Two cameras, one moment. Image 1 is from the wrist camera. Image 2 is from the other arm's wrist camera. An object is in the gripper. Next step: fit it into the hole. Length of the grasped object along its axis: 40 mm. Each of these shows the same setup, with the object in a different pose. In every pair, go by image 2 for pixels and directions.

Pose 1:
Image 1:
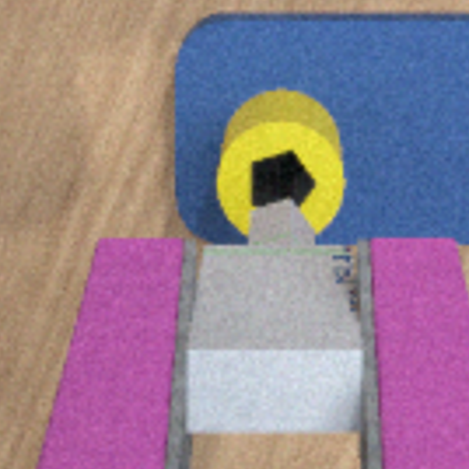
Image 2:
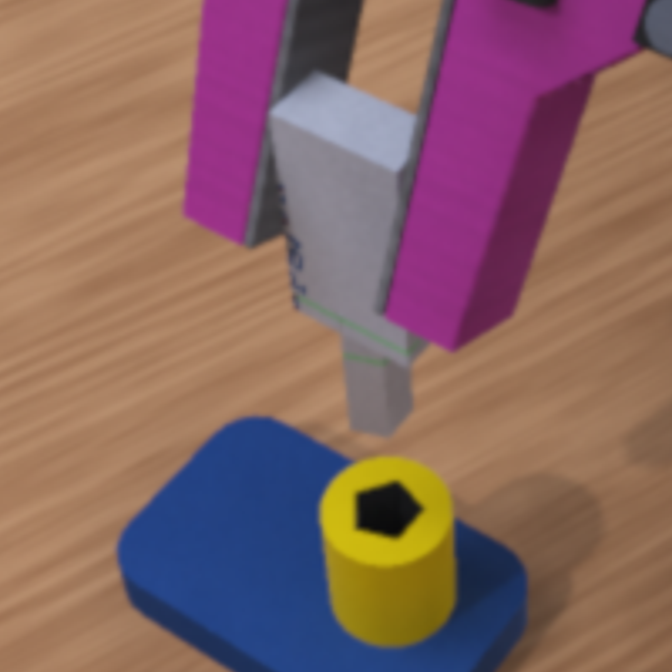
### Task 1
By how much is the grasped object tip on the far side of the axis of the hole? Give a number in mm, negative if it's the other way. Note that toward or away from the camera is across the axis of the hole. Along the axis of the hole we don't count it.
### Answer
0.0
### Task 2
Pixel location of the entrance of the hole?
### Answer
(386,509)
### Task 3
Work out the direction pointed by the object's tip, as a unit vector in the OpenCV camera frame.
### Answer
[0.04, 0.71, 0.70]
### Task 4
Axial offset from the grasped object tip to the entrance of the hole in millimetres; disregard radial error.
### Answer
16.3 mm

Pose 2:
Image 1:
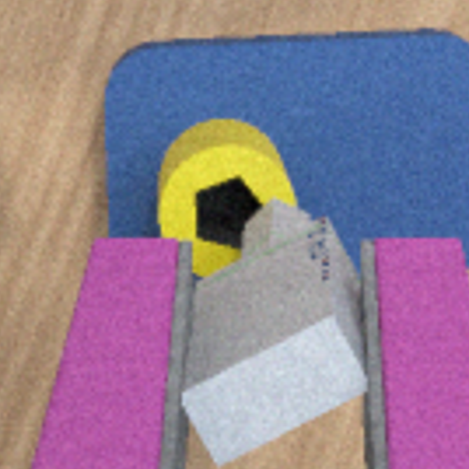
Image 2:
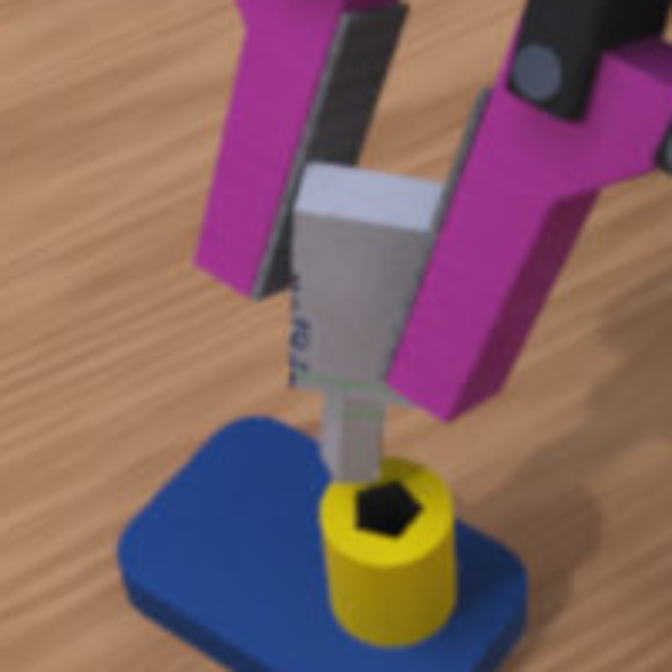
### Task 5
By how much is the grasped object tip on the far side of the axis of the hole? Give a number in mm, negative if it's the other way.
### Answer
4.0
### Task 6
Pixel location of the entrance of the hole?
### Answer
(386,509)
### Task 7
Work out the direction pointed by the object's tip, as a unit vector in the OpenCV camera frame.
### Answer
[-0.07, 0.71, 0.70]
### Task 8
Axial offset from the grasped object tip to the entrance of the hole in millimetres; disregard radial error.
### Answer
3.4 mm

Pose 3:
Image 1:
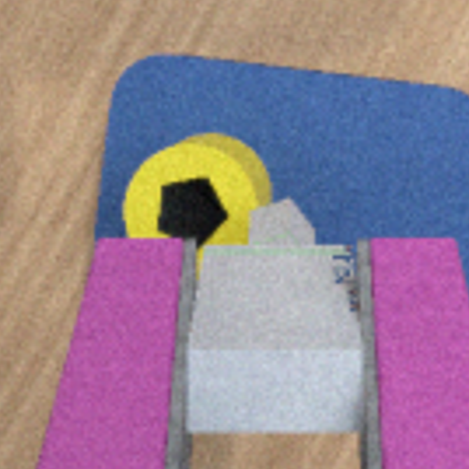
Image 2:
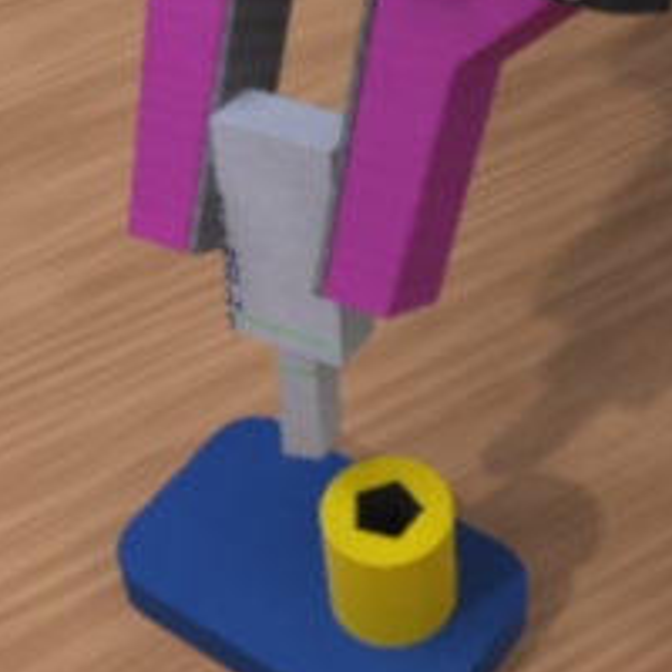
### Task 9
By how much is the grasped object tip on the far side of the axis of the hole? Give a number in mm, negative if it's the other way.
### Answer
6.4
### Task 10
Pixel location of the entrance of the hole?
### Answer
(386,509)
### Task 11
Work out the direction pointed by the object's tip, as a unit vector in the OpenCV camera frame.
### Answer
[0.02, 0.83, 0.55]
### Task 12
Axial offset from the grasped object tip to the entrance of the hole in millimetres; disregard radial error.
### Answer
5.1 mm
